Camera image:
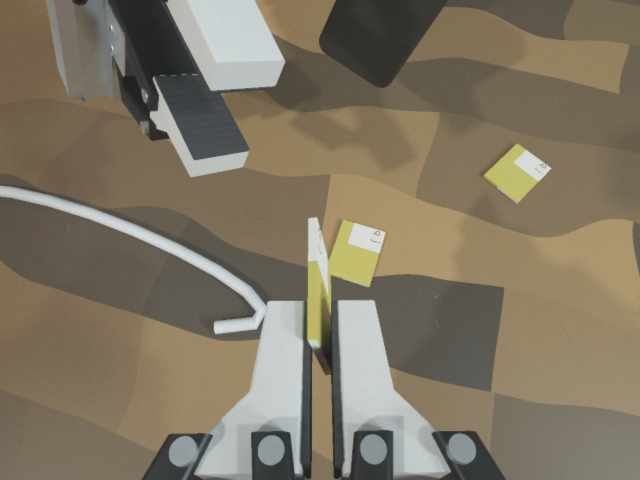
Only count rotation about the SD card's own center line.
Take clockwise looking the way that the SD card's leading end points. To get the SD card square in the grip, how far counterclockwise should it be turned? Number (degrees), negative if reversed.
-9
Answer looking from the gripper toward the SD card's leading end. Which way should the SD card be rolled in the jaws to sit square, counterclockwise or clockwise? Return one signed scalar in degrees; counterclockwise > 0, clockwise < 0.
-9
